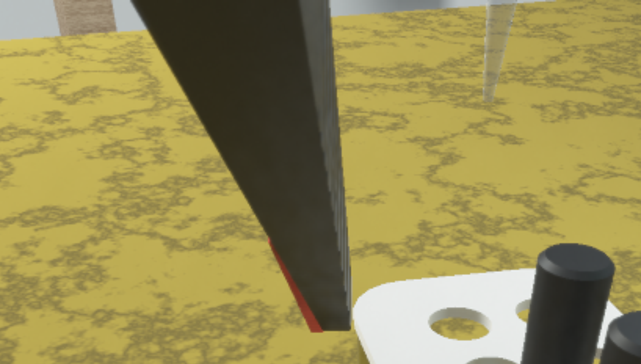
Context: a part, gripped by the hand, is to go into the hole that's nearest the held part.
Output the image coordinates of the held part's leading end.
(487, 100)
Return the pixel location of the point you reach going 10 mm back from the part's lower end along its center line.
(495, 45)
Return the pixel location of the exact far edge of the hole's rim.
(461, 307)
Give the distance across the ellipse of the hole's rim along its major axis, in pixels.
64
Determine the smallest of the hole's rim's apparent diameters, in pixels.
33
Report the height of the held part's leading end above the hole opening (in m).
0.0485
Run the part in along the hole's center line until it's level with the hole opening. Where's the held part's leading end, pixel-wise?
(465, 314)
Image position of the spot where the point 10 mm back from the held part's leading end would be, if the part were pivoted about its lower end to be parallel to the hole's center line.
(493, 45)
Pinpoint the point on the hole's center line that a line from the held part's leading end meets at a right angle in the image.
(482, 105)
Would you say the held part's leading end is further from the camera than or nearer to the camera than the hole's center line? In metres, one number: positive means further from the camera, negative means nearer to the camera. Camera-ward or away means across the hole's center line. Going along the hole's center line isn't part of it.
0.0041
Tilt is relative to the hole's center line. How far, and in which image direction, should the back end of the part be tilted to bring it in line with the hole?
2° to the left
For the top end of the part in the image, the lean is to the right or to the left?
right
